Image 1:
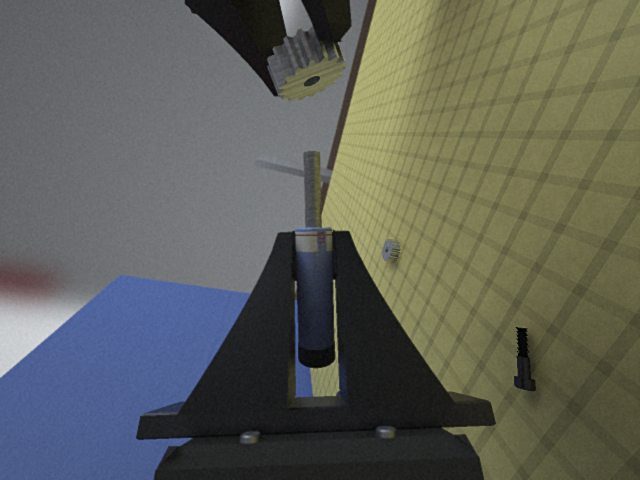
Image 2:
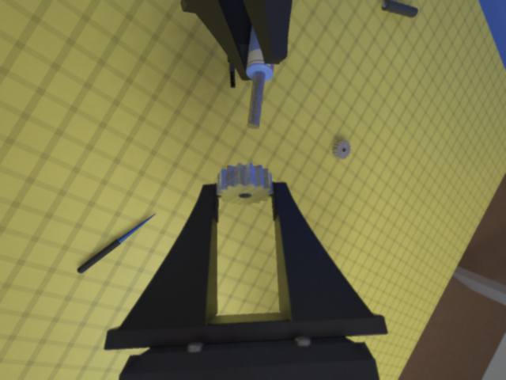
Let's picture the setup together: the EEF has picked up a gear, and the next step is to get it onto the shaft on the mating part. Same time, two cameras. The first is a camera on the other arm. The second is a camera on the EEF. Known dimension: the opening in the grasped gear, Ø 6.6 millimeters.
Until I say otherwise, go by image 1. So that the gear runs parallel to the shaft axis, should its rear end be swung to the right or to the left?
right
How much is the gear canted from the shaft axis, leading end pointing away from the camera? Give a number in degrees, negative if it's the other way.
4
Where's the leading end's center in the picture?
[311, 81]
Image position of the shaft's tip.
[311, 153]
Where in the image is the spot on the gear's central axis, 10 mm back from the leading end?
[301, 54]
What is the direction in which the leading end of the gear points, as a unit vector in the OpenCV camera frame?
[0.37, 0.92, 0.11]
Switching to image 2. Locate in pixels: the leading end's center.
[244, 176]
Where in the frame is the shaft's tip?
[253, 126]
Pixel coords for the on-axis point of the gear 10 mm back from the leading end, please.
[245, 194]
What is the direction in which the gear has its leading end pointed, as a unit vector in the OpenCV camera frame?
[-0.04, -0.92, 0.40]
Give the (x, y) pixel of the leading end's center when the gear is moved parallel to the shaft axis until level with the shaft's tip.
[250, 126]
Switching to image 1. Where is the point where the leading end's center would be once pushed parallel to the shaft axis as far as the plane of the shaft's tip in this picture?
[313, 152]
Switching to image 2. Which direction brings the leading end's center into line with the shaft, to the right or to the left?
right
